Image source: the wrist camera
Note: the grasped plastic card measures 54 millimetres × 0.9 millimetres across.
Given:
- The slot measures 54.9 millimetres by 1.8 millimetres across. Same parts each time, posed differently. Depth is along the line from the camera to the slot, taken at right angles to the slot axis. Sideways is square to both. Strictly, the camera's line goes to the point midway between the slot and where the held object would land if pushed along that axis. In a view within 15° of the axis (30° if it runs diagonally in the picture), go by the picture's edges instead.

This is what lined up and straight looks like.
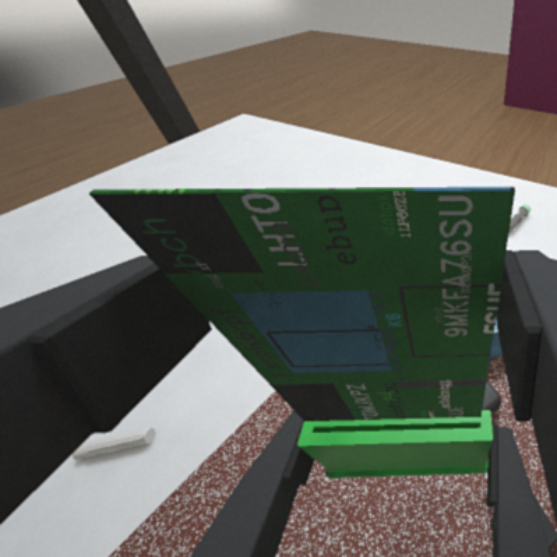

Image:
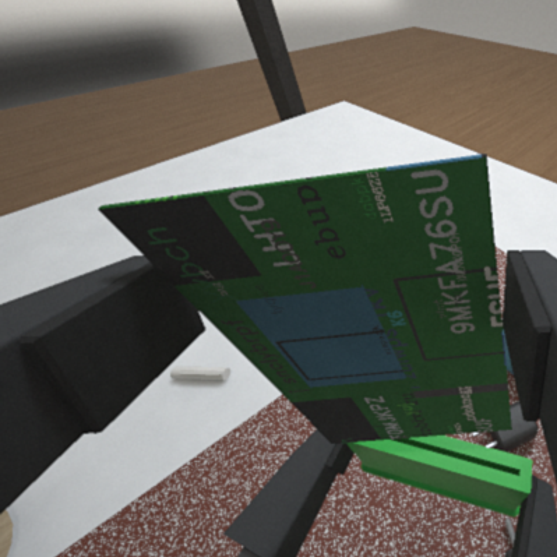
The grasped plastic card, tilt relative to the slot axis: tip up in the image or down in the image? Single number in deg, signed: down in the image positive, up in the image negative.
5
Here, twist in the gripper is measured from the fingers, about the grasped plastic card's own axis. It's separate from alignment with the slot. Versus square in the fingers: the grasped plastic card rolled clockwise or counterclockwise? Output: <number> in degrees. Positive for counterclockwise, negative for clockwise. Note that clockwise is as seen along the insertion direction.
0
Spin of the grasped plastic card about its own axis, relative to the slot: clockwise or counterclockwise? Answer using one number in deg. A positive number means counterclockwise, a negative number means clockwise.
15
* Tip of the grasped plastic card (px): (420,435)
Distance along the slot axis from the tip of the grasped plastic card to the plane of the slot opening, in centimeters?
Can't tell exactly when looking along the axis: about 1.10 to 2.50 cm. A look from the side would help.

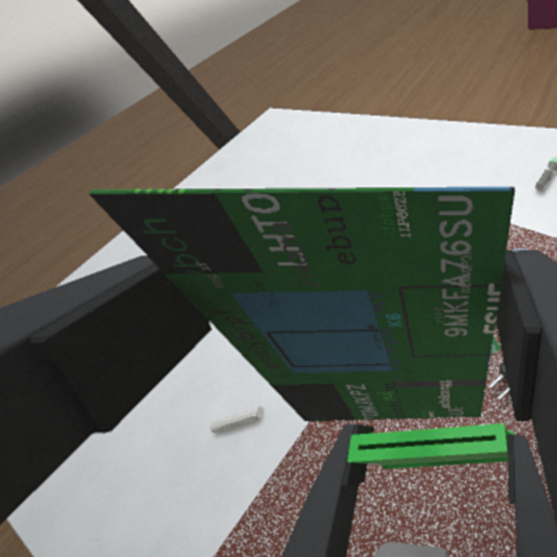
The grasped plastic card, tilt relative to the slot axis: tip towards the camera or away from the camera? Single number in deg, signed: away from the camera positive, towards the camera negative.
8
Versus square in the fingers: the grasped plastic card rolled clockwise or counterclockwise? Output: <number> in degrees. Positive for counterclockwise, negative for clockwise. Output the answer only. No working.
0
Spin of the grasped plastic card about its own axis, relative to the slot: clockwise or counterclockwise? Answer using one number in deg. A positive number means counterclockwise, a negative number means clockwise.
0
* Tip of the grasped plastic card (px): (393,418)
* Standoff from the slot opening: 3.41 cm

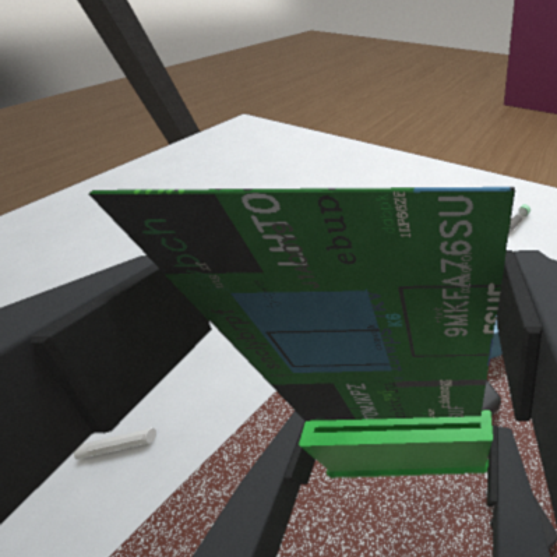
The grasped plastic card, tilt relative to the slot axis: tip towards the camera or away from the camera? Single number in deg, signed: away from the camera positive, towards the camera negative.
0
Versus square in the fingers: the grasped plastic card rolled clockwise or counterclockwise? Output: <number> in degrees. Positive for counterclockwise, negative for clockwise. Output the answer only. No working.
0
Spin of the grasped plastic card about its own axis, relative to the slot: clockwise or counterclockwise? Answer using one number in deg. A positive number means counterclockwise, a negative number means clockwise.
0
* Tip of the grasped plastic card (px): (394,417)
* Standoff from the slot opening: 0.99 cm

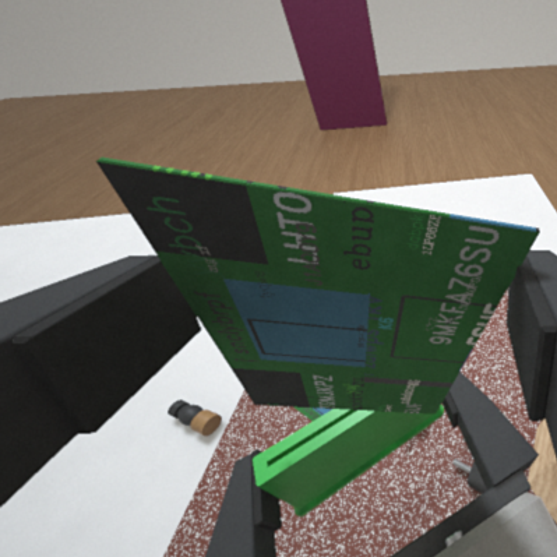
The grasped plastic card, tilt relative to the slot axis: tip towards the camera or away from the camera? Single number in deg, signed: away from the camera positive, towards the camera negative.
13
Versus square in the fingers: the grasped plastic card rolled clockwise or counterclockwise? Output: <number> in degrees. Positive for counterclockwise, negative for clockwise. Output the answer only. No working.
0
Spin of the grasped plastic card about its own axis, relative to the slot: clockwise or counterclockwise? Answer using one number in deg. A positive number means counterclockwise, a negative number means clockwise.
-32
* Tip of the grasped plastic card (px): (349,408)
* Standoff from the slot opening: 1.31 cm

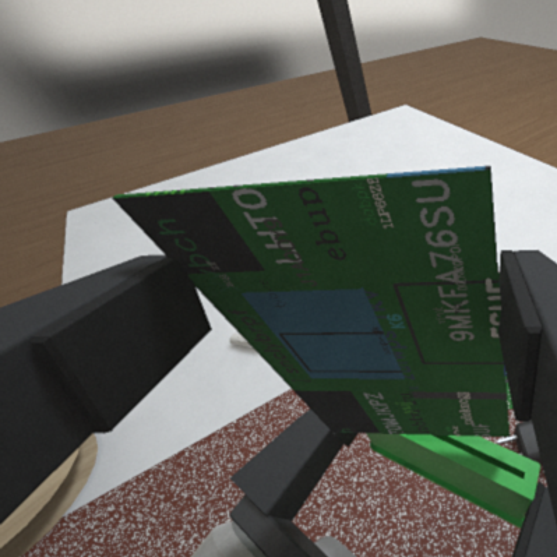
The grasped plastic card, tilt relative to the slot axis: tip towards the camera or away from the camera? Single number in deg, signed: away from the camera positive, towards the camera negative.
-4
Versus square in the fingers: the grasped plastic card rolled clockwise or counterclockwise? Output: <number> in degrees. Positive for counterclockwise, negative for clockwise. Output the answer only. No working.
-5
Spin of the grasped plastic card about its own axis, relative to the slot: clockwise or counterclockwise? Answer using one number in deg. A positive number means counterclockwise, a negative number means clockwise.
19
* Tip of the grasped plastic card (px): (418,433)
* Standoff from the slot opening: 0.51 cm

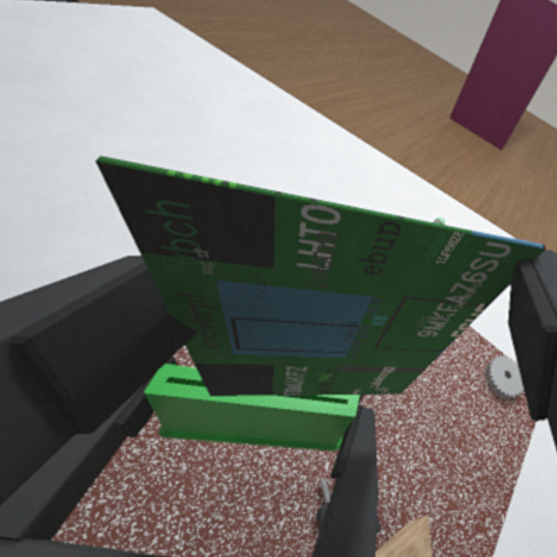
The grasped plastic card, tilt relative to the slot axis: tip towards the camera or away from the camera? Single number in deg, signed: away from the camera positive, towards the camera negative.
6
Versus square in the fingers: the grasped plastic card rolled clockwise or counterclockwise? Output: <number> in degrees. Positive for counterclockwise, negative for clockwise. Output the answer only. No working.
5
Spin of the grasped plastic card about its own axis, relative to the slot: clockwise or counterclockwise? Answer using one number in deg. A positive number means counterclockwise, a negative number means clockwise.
7
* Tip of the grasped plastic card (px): (315,393)
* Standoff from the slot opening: 1.49 cm
